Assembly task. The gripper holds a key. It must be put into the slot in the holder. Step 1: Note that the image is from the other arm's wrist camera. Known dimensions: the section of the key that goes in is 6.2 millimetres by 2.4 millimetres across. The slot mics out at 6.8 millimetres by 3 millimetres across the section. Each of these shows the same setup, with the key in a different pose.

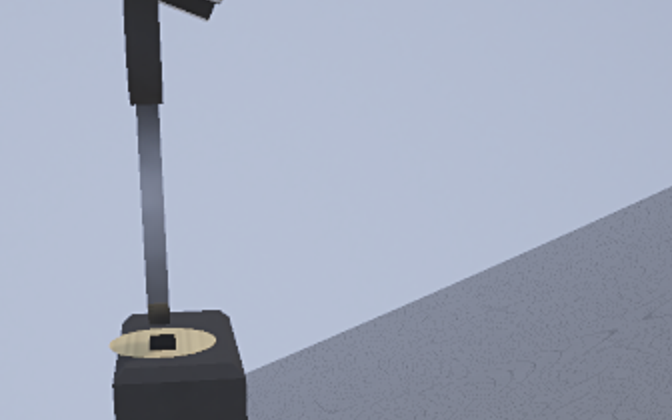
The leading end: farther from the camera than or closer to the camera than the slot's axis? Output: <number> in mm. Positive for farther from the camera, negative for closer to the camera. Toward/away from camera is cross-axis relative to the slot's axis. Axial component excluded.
0
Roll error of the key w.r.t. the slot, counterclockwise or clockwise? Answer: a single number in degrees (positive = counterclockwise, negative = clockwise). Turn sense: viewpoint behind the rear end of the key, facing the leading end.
0
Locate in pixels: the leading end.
[159, 322]
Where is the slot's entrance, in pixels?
[162, 342]
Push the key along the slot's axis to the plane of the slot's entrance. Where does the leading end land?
[160, 342]
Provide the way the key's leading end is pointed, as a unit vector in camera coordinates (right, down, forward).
[0.05, 0.97, 0.24]
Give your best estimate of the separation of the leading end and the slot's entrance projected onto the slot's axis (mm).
2

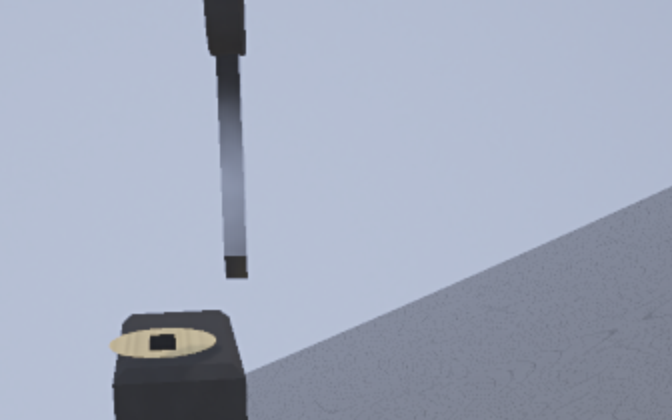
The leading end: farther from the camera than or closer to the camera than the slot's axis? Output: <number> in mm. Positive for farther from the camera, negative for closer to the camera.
0
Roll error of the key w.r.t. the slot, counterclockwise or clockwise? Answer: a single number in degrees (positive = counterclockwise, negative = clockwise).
-6
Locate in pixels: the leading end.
[237, 277]
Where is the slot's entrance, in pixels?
[162, 342]
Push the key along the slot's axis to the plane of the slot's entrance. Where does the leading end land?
[239, 339]
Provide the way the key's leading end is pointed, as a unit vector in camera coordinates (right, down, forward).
[0.05, 0.97, 0.25]
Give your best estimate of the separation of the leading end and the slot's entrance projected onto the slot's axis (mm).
7

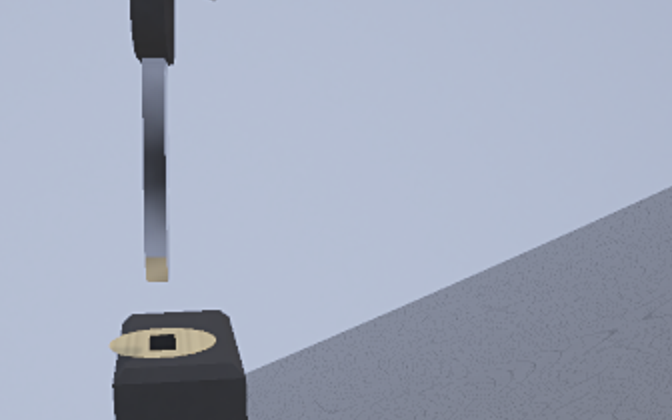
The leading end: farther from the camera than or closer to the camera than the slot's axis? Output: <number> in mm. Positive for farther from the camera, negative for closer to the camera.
0
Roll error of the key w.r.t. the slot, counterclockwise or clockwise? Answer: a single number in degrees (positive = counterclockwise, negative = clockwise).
-4
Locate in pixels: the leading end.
[158, 281]
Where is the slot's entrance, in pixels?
[162, 342]
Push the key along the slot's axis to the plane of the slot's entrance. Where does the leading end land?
[161, 342]
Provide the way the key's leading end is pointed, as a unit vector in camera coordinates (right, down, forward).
[0.01, 0.99, 0.16]
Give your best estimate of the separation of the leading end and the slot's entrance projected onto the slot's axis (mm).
7

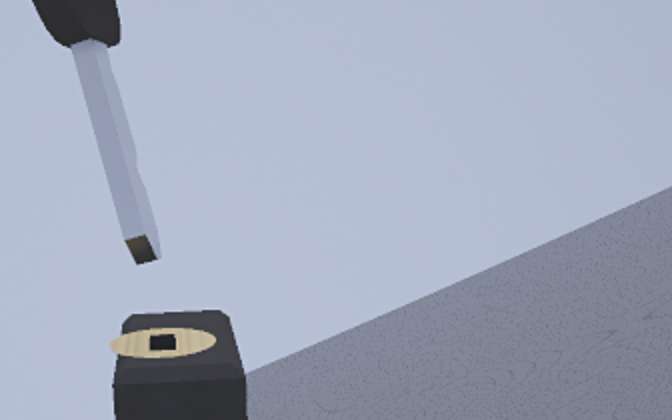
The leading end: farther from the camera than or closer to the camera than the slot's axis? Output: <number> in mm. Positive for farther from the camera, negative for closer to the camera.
-3
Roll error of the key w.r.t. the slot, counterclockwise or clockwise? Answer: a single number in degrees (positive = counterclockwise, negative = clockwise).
-12
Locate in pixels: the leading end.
[149, 261]
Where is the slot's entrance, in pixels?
[162, 342]
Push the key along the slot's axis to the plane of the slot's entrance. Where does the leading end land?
[154, 350]
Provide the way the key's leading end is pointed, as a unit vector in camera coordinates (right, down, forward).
[0.27, 0.96, 0.11]
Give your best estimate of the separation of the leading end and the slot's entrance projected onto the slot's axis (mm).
10
